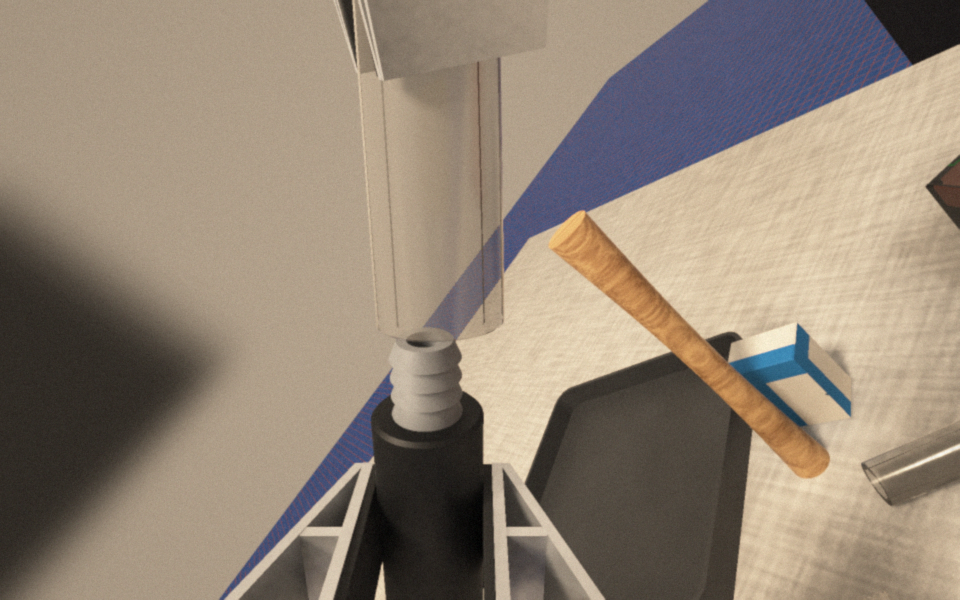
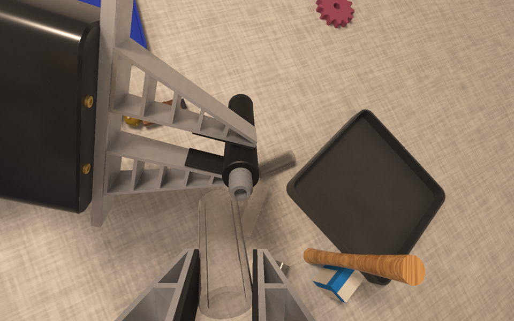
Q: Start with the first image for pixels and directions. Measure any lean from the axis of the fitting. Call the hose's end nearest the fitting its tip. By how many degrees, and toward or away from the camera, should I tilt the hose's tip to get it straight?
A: 6.9 degrees, away from the camera.

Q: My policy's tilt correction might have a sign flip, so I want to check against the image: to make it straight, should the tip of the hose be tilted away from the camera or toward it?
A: The tip should be tilted away from the camera.

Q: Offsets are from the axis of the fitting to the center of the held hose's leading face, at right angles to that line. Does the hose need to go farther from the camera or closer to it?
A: Farther from the camera, by 9 mm.

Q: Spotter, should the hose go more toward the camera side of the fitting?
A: No

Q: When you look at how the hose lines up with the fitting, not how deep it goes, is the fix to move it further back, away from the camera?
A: Yes

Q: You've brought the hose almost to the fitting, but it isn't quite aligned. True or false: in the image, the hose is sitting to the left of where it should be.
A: False
